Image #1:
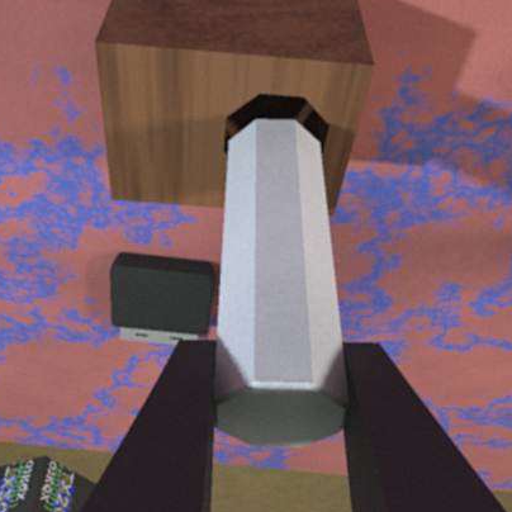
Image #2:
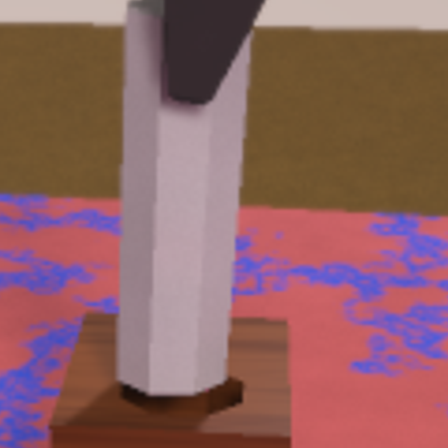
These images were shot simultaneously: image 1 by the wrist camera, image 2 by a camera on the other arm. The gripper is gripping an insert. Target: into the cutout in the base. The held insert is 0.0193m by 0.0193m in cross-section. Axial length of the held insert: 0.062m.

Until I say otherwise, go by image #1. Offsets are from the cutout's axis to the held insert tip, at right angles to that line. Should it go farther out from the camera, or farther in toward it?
Farther in toward the camera, 2 mm.

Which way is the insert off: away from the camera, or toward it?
away

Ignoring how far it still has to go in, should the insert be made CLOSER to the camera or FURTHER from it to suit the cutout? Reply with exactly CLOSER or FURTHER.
CLOSER
